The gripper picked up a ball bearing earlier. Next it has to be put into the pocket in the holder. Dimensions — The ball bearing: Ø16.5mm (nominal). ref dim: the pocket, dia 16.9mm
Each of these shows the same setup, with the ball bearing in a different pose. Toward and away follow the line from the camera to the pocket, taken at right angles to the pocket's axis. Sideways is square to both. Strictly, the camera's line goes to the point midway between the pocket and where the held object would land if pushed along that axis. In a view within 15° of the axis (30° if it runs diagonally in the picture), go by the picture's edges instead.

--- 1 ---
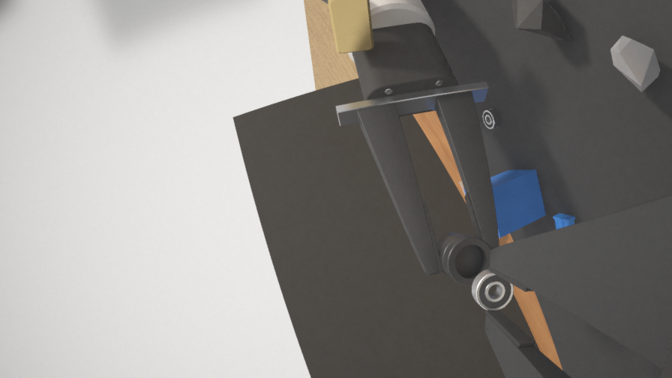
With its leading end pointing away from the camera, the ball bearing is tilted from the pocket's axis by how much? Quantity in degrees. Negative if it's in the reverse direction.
4

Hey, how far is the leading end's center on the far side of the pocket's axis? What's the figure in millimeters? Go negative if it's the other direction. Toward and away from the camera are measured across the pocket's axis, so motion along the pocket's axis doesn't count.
4.1

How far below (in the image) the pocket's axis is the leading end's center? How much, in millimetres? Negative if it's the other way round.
6.7

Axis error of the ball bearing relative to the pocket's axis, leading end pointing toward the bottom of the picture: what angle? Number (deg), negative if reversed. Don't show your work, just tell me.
-2
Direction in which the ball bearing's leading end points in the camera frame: [0.13, 0.06, 0.99]

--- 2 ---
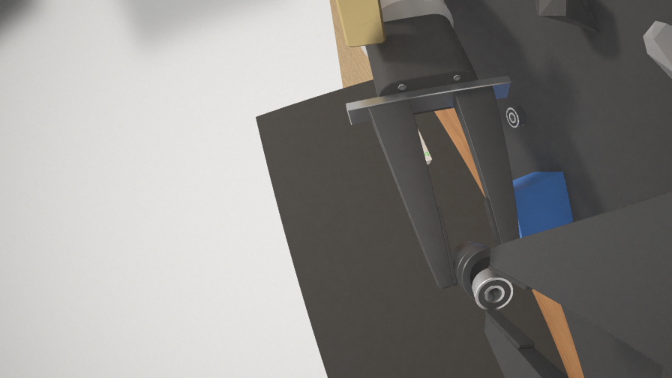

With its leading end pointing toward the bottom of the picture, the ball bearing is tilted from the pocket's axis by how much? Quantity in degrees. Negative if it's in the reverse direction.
-20

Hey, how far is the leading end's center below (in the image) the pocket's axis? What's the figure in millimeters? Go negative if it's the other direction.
2.6

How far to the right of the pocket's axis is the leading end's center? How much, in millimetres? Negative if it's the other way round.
-0.3

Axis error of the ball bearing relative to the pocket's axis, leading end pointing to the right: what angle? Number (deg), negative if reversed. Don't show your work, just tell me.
3
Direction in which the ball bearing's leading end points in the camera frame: [0.18, -0.28, 0.94]

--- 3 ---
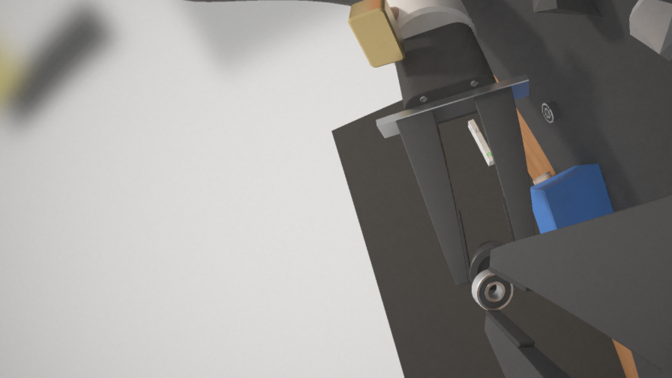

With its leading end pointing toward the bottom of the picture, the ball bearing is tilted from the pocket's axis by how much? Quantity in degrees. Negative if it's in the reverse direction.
0

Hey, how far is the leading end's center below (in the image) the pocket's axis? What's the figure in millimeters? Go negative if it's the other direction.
4.4

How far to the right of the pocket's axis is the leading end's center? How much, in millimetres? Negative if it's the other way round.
-2.6

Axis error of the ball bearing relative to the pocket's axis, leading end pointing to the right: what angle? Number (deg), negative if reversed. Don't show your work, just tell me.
-15
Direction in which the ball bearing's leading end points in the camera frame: [0.13, 0.06, 0.99]

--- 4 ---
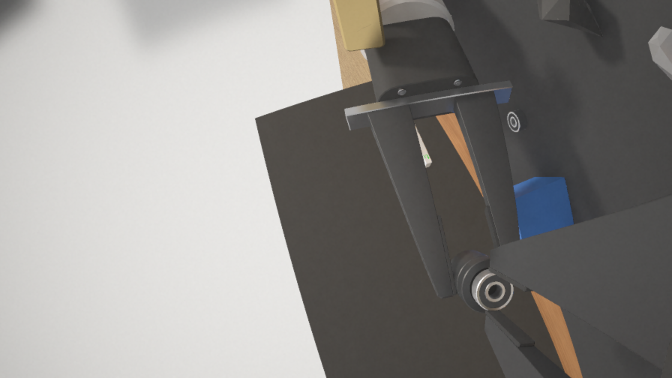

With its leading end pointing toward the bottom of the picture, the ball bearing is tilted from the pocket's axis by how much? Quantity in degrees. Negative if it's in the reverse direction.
0

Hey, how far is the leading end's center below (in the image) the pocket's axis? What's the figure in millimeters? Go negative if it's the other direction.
0.0

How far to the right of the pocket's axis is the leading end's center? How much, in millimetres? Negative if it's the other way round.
0.0

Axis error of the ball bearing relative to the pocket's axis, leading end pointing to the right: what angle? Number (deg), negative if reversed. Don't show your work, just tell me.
0
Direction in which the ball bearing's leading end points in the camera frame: [0.13, 0.06, 0.99]

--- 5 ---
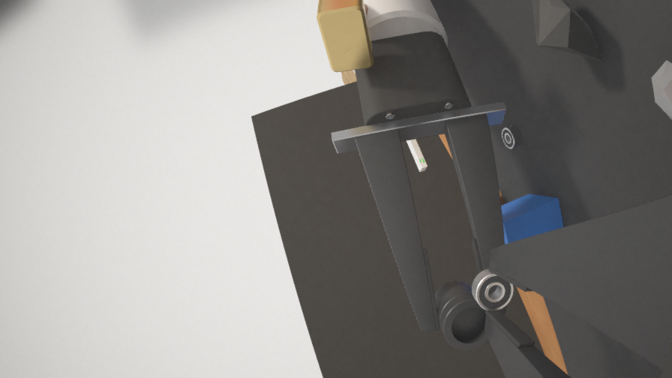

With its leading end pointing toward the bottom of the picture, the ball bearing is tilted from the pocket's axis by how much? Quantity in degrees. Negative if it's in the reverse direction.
-2

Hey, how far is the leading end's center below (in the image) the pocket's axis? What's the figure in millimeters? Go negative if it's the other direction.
-17.5

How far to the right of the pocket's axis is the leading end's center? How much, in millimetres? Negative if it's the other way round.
7.4

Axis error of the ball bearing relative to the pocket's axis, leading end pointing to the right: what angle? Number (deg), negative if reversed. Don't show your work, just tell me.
0
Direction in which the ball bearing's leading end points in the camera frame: [0.14, -0.01, 0.99]

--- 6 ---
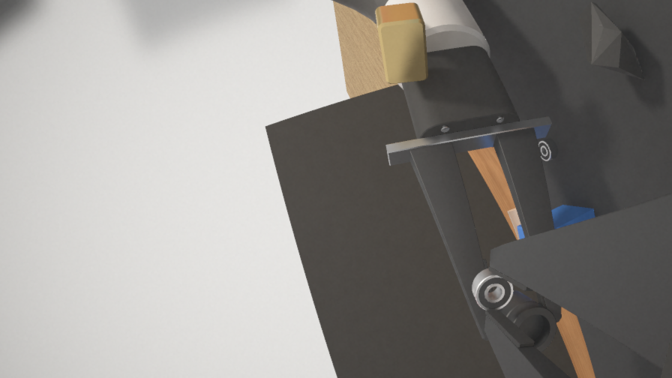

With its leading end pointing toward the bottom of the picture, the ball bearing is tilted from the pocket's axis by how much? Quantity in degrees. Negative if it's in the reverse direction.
-11

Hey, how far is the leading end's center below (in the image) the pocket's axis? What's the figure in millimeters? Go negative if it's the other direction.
-23.5

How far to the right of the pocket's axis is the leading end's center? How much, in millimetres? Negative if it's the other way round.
-23.6

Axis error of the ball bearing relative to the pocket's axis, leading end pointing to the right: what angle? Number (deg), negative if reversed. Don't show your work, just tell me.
2
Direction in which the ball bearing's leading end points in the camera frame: [0.17, -0.13, 0.98]

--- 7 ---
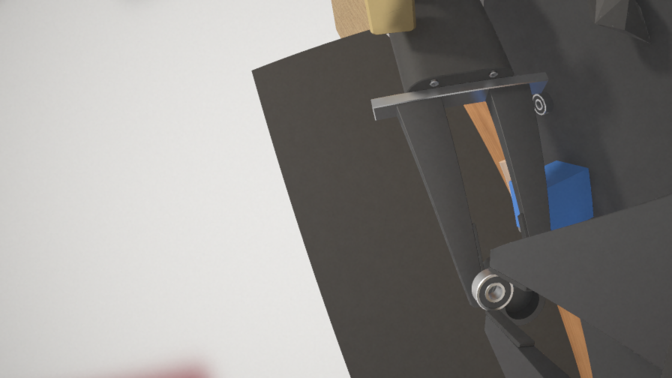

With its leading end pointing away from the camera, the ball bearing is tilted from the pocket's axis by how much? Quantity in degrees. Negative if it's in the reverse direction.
2

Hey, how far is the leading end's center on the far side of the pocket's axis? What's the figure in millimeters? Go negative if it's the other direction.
-18.5

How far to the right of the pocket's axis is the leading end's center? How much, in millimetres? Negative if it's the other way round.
-6.5

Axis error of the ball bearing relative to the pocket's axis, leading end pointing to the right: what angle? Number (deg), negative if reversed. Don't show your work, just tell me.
-2
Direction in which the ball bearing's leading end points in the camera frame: [0.12, -0.06, 0.99]

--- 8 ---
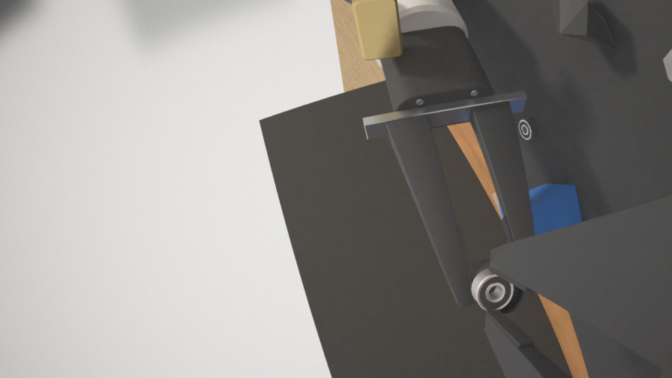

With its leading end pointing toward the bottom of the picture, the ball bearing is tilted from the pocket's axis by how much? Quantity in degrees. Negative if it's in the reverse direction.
-7

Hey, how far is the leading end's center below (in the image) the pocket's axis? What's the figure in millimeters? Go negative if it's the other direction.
-5.8

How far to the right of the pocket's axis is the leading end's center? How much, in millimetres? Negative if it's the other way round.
-10.8

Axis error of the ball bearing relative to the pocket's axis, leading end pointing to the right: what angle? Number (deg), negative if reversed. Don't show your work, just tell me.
-3
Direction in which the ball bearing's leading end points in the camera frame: [0.09, -0.05, 0.99]
